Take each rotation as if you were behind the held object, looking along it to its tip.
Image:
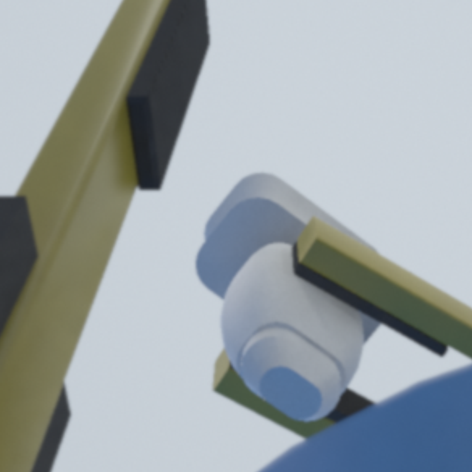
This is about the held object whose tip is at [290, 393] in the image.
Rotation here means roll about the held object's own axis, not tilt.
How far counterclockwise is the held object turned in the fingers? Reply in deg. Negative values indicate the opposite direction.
5
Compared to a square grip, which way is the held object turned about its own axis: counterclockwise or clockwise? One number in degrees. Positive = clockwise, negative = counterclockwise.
-5
